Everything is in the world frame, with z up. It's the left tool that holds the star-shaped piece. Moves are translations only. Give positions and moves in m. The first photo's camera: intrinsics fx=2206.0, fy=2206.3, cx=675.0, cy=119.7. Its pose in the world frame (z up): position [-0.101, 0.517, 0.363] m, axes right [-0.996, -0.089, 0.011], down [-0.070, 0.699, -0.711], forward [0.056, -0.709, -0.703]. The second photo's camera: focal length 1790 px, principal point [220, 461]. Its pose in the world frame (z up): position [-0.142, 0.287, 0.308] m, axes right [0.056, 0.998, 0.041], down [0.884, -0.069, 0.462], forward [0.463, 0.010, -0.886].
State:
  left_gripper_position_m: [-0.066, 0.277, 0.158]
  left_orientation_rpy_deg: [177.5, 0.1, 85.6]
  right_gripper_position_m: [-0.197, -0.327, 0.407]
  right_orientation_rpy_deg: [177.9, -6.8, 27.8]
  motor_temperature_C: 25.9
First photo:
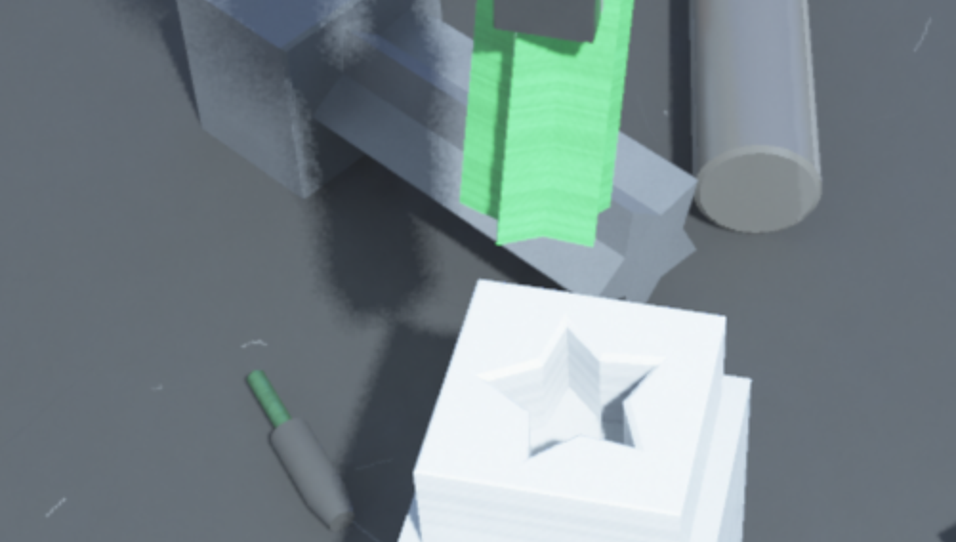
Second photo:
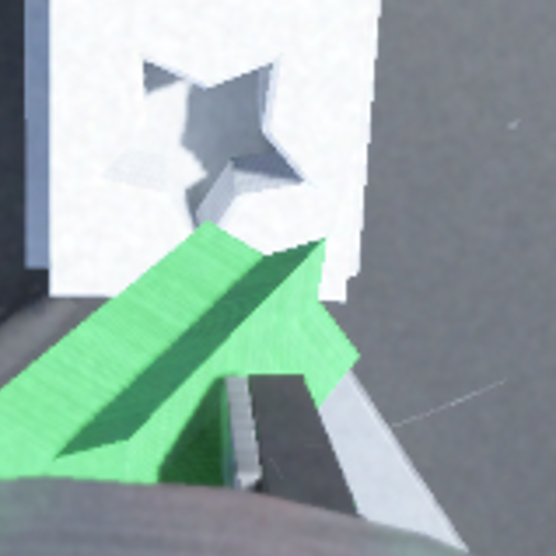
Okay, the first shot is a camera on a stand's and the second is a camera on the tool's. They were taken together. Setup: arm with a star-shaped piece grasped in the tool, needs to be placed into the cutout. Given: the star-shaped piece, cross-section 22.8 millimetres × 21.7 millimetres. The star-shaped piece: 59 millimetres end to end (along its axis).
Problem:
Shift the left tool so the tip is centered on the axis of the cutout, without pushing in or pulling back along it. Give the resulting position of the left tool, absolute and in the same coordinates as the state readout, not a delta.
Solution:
[-0.070, 0.272, 0.158]
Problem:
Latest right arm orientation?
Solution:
[177.9, -6.8, 27.8]
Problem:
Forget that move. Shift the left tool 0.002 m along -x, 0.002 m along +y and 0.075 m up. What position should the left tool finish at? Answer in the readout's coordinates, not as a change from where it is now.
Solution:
[-0.068, 0.279, 0.233]
